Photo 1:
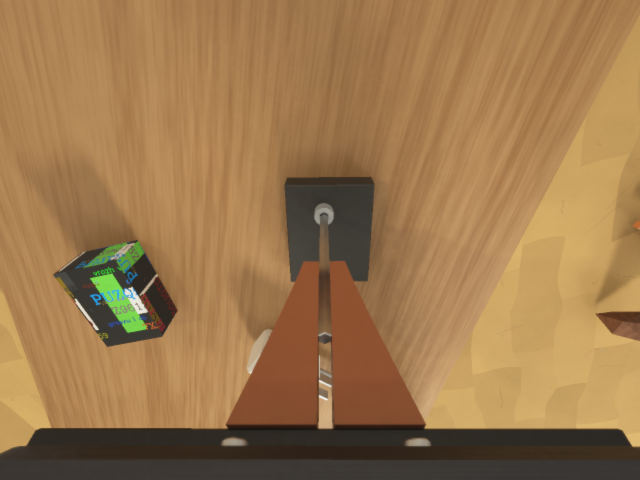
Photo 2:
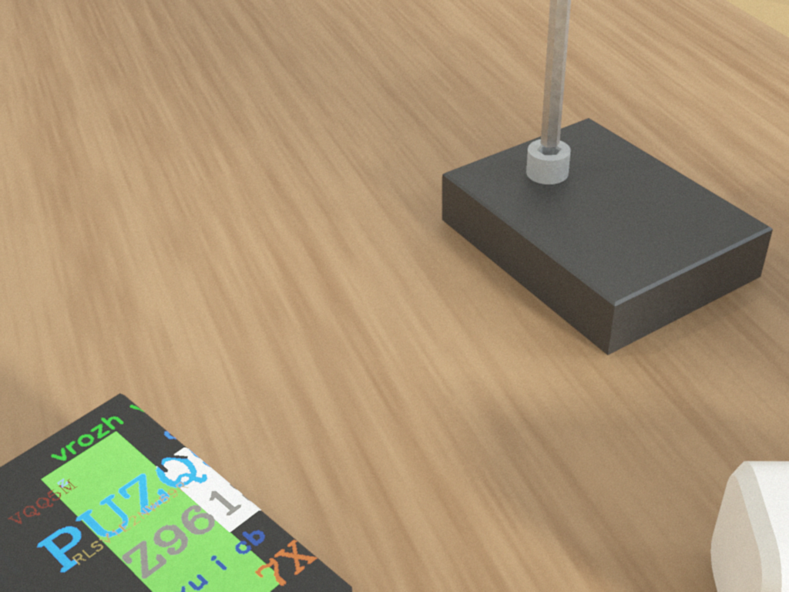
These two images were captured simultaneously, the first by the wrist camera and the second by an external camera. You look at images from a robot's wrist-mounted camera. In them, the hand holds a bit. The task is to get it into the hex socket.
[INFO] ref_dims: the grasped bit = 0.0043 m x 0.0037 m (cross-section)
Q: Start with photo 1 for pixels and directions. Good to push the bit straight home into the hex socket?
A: Yes. It's lined up and straight, so guide it straight in.
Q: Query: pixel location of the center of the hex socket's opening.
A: [324, 216]
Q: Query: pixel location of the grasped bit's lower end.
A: [323, 218]
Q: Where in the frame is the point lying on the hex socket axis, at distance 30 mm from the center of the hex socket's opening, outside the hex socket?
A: [324, 246]
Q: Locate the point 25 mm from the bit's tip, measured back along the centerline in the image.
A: [324, 241]
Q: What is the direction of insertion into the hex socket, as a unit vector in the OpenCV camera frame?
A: [0.01, -0.47, 0.88]
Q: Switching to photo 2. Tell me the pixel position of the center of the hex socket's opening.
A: [549, 149]
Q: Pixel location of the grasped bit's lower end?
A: [550, 144]
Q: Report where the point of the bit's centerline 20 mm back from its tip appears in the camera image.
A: [556, 61]
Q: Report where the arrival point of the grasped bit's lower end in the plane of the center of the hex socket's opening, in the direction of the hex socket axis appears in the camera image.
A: [549, 149]
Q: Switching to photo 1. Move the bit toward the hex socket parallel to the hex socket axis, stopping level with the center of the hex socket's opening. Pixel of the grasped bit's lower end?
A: [323, 217]
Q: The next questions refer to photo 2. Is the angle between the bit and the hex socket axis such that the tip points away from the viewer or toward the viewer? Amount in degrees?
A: 0.4° toward
